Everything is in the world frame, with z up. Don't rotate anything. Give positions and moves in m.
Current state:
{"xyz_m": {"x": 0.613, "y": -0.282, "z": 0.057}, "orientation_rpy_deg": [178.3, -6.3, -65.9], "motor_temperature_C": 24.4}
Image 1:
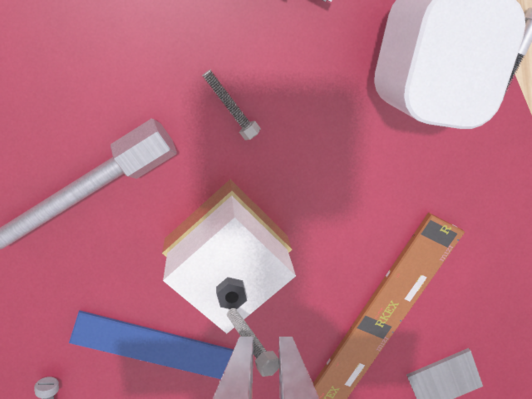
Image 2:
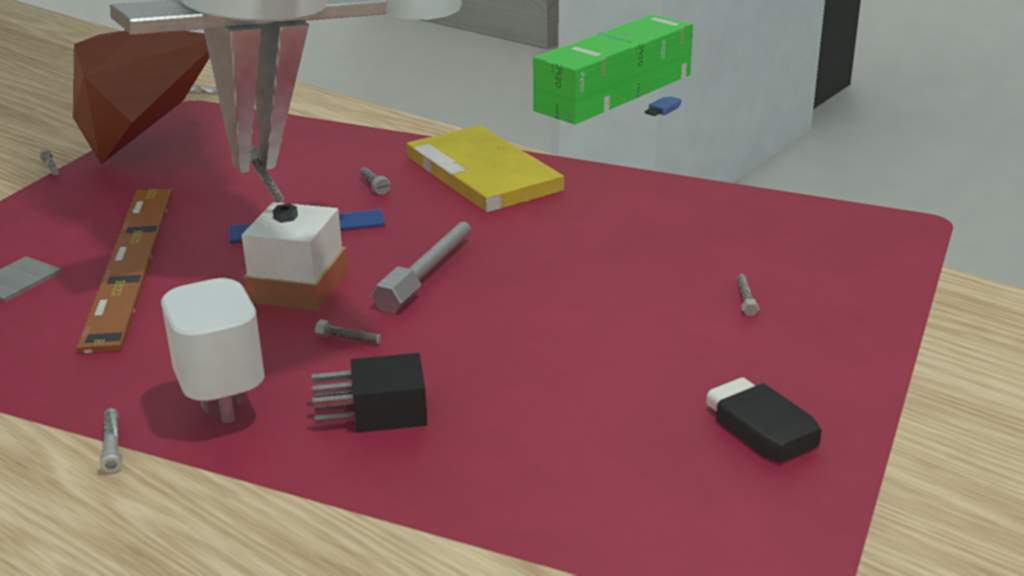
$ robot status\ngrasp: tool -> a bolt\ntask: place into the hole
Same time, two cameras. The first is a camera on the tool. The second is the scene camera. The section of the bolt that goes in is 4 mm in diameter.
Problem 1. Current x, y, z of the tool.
{"x": 0.613, "y": -0.282, "z": 0.057}
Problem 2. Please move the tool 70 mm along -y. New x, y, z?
{"x": 0.613, "y": -0.352, "z": 0.057}
